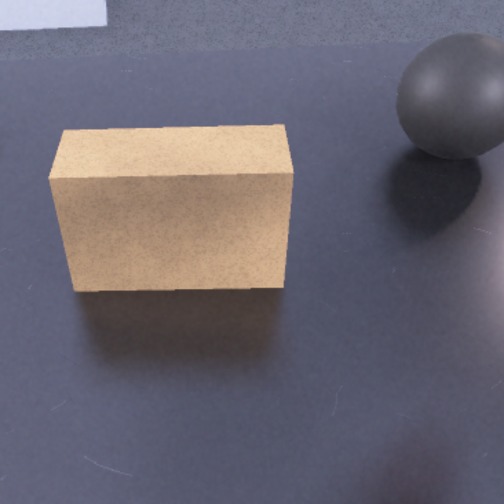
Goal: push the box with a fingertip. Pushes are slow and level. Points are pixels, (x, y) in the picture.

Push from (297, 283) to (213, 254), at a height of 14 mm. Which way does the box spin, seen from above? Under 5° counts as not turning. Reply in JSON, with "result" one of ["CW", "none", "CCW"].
{"result": "CCW"}
